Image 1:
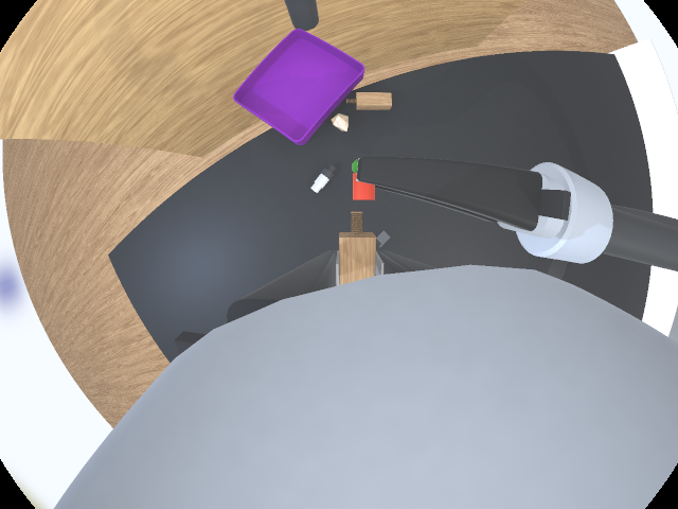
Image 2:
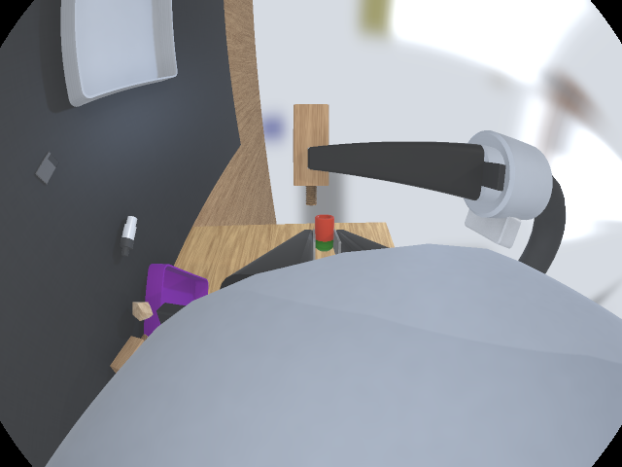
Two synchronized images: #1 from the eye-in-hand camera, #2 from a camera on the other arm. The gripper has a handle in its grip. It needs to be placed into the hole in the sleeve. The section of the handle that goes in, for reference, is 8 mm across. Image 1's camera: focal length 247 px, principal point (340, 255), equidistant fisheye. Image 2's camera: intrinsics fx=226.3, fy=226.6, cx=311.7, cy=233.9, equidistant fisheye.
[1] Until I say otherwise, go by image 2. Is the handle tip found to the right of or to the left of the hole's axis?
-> left

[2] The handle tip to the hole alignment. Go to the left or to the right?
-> right

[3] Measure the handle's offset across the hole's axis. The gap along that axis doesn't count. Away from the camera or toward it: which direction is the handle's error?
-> Away from the camera.

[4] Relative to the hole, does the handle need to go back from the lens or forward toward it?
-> Forward toward the lens, 3.6 mm.
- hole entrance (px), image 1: (363, 199)
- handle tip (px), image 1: (356, 211)
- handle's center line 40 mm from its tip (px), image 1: (356, 271)
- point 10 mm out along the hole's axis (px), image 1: (363, 216)
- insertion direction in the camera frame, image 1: [-0.01, -0.97, -0.23]
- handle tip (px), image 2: (311, 204)
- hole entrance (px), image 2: (324, 216)
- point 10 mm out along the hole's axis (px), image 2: (324, 202)
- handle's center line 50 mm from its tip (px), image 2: (311, 131)
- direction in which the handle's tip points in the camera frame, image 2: [0.00, 0.94, 0.34]
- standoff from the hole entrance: 7.8 mm
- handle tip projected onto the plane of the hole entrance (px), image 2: (311, 215)
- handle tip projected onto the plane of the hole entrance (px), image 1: (356, 199)

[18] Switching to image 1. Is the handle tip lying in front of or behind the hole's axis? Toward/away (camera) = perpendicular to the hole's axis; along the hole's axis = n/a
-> behind
